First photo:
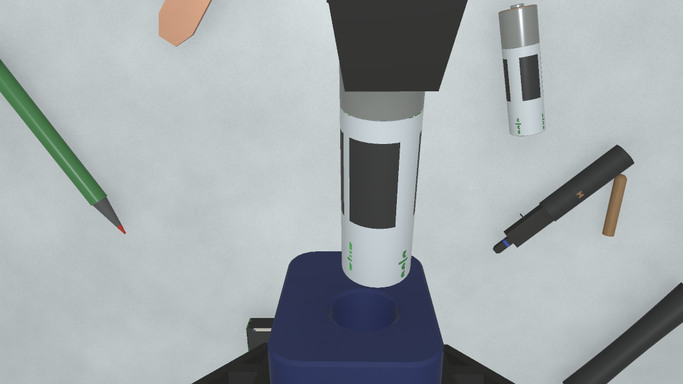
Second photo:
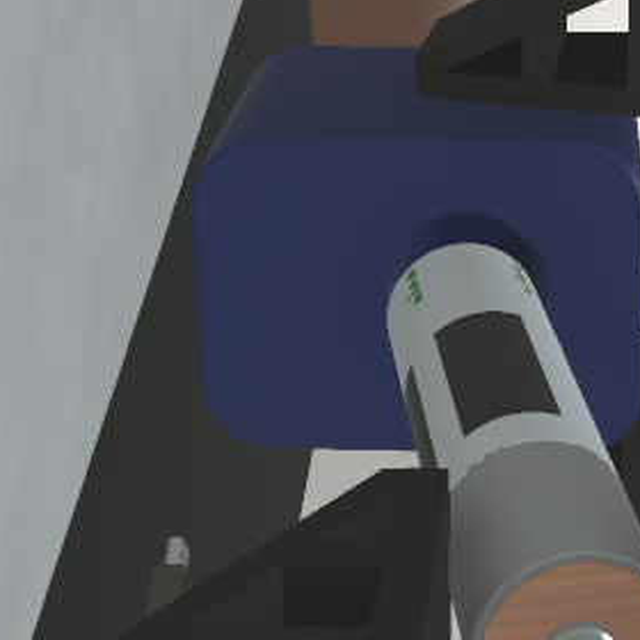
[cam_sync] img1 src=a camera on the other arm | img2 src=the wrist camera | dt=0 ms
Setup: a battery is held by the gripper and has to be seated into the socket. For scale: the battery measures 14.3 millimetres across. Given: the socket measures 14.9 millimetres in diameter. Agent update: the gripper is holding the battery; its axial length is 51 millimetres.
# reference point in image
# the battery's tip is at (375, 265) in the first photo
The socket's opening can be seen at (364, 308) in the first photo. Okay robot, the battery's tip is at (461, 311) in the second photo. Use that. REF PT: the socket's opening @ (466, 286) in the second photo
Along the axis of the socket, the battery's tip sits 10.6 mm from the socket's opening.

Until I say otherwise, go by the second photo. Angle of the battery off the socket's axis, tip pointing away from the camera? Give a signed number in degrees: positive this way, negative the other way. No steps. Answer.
2

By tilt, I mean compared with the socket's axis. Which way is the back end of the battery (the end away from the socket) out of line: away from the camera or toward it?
Toward it

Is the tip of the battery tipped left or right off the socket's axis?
left

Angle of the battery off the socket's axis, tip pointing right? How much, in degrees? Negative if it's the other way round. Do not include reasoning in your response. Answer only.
-12

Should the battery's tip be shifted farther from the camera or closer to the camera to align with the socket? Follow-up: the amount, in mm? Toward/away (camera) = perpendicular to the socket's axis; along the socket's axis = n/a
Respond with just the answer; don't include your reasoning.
farther, 2.4 mm

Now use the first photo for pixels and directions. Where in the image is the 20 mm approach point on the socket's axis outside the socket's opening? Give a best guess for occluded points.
(364, 223)

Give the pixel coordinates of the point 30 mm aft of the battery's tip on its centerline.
(380, 135)

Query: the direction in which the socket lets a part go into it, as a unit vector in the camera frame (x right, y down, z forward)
[0.01, 0.94, 0.34]

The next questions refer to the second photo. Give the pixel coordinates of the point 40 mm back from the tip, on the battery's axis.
(546, 561)

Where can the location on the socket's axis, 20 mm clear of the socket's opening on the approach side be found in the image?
(454, 384)

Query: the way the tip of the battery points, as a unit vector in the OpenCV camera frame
[-0.16, -0.25, 0.95]

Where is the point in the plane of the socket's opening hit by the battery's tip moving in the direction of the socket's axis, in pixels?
(468, 264)

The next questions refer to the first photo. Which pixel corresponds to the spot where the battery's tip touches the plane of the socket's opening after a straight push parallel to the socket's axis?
(375, 308)

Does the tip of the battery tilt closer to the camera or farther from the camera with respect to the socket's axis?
farther
